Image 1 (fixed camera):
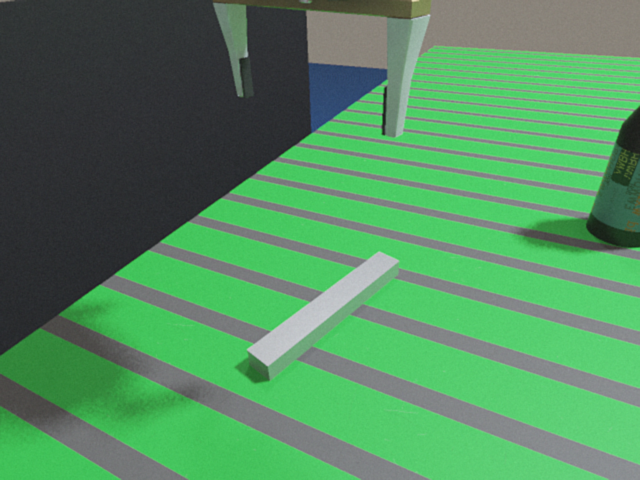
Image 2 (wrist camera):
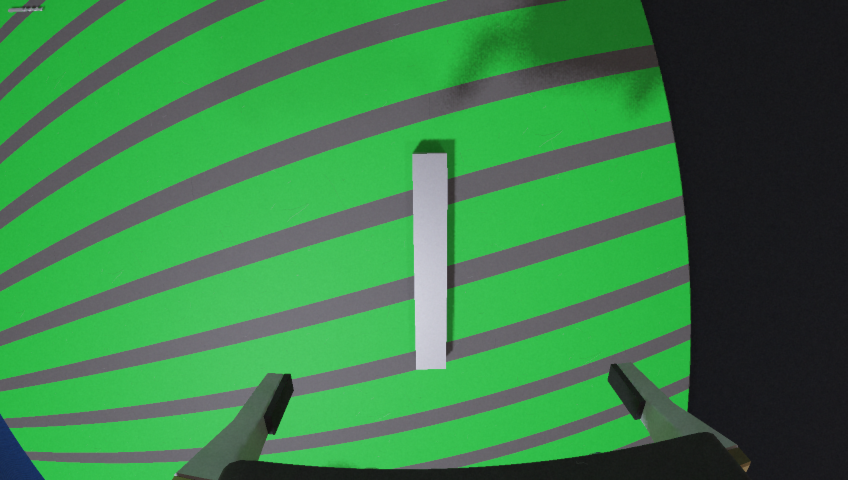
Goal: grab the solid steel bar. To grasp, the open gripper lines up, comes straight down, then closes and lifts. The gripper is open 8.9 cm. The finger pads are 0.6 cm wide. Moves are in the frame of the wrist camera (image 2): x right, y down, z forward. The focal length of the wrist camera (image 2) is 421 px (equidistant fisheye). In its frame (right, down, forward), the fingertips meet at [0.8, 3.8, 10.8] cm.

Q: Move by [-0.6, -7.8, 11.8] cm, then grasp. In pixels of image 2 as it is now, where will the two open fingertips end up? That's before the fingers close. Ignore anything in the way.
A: [348, 167] and [509, 166]

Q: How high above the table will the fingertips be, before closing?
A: 0.4 cm

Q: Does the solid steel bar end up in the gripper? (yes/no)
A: yes
